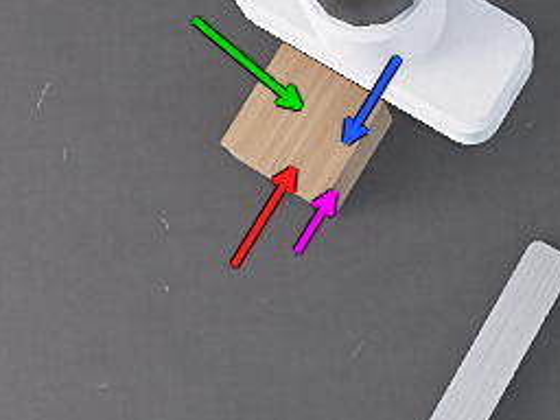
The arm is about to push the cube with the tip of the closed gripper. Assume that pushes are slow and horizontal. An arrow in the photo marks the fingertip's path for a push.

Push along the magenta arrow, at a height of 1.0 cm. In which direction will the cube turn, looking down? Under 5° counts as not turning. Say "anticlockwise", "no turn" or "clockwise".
anticlockwise

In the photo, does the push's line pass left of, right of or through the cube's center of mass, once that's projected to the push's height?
Right of it

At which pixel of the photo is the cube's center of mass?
(309, 131)

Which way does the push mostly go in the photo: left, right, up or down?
up

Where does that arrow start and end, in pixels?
From (297, 250) to (332, 194)
